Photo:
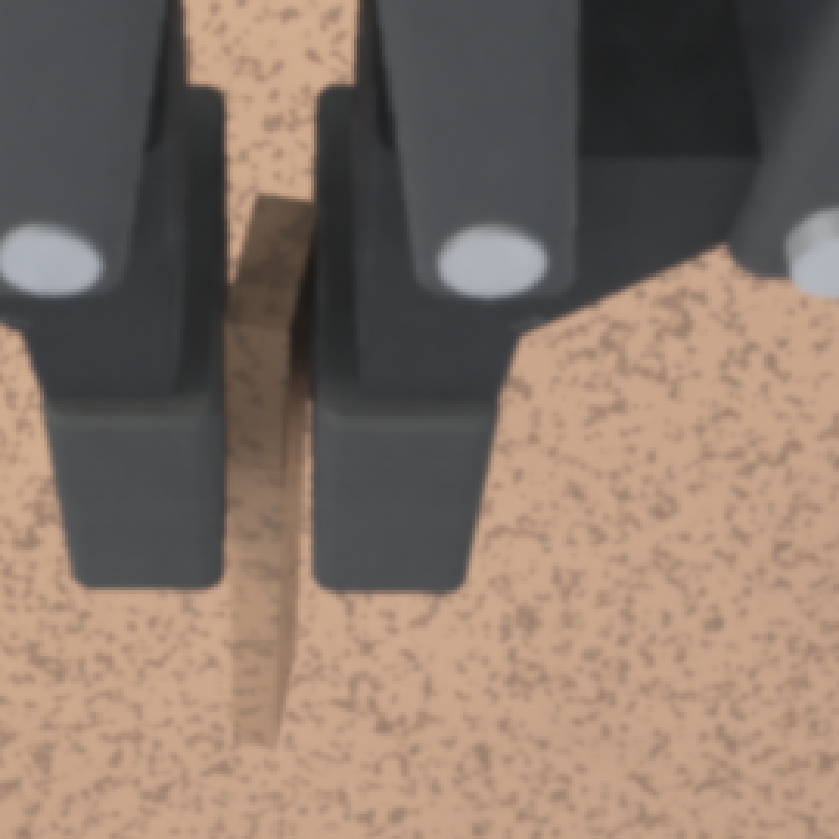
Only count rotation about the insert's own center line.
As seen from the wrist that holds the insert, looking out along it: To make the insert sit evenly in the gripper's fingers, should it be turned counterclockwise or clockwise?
Counterclockwise
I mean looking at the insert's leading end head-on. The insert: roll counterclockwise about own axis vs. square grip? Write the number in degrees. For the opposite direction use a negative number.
11
